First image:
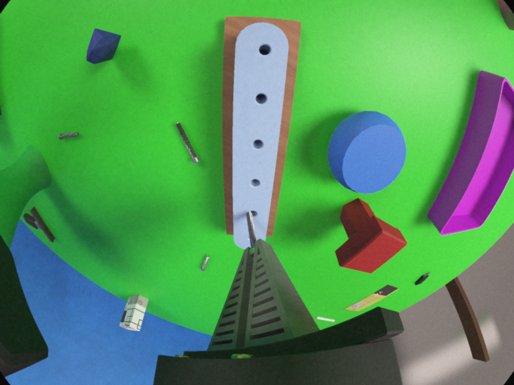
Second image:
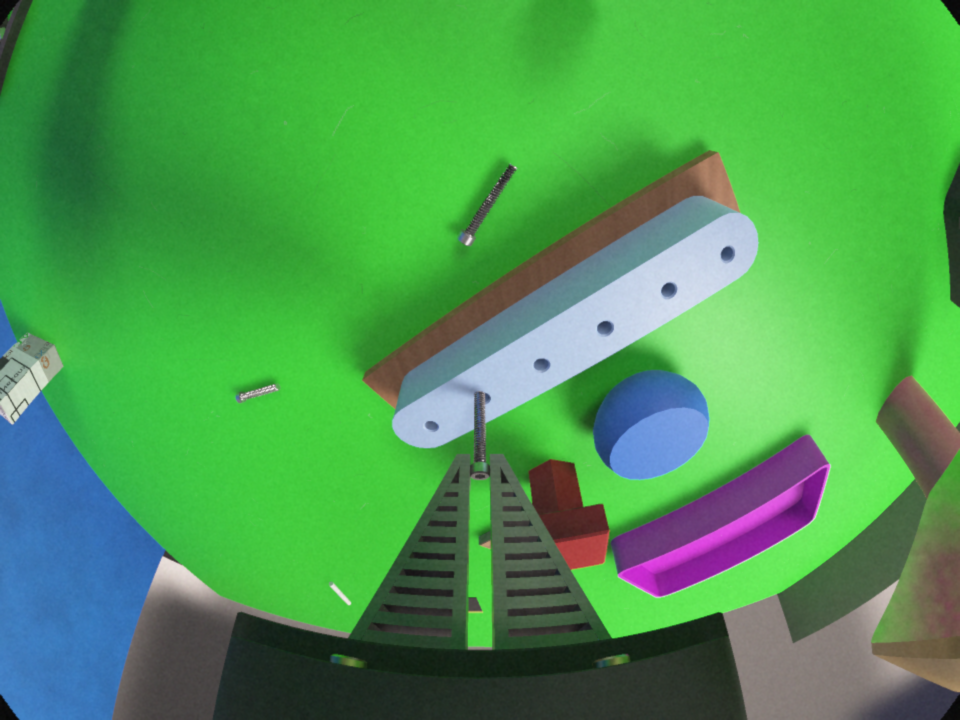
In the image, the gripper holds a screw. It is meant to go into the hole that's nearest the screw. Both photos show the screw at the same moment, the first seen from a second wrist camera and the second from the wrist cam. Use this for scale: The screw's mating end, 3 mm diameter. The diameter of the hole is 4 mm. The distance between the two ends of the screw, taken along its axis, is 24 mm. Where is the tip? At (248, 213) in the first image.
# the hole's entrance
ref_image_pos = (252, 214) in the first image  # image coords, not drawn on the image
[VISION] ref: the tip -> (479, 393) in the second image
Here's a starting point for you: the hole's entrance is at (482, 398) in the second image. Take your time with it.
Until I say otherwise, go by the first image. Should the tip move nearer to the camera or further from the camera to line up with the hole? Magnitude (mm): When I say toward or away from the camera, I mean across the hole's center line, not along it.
Further, 1 mm
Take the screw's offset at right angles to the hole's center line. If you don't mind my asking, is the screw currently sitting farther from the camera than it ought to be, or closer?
closer
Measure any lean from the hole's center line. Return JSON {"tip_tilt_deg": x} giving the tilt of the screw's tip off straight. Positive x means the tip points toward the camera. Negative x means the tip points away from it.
{"tip_tilt_deg": 6}
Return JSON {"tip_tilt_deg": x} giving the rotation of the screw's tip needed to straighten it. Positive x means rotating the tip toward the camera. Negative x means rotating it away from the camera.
{"tip_tilt_deg": -6}
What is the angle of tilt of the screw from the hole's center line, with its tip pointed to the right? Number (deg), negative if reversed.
-8
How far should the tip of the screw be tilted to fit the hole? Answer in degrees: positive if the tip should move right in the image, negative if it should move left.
+8°
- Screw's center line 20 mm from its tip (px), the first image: (254, 247)
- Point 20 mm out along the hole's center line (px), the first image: (252, 244)
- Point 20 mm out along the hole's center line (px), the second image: (482, 456)
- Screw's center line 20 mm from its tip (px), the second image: (479, 460)
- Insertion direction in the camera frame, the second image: [0.00, -0.59, 0.81]
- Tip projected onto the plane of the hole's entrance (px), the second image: (479, 392)
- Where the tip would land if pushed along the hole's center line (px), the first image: (249, 212)
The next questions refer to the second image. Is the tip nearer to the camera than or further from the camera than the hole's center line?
Nearer
